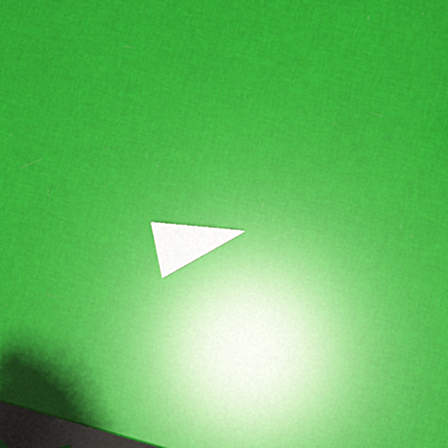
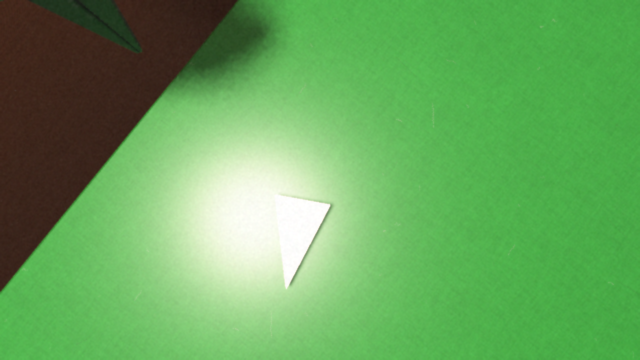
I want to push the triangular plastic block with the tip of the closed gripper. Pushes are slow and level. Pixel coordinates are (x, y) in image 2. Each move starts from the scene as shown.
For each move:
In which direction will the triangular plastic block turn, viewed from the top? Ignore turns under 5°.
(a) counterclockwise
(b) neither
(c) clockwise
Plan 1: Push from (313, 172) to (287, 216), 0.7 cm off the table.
a
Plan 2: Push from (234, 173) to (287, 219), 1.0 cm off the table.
c
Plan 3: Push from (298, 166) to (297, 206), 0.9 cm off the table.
b
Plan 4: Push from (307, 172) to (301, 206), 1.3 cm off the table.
b
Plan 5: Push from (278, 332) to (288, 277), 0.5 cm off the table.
b
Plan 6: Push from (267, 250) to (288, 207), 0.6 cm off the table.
c
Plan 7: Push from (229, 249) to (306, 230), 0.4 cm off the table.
a
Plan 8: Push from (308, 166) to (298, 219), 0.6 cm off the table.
b
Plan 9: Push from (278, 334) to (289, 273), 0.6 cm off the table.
b
